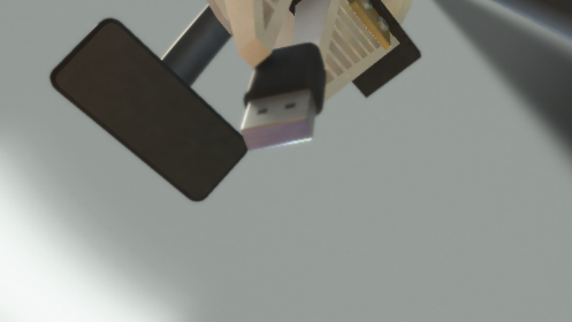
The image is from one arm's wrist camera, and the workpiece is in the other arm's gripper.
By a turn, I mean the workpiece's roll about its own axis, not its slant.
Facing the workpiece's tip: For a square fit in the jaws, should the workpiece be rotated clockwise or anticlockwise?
anticlockwise

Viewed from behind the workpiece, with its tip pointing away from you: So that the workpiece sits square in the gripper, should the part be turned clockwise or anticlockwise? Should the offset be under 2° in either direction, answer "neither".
clockwise

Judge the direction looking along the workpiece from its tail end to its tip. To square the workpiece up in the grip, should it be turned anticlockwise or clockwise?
clockwise
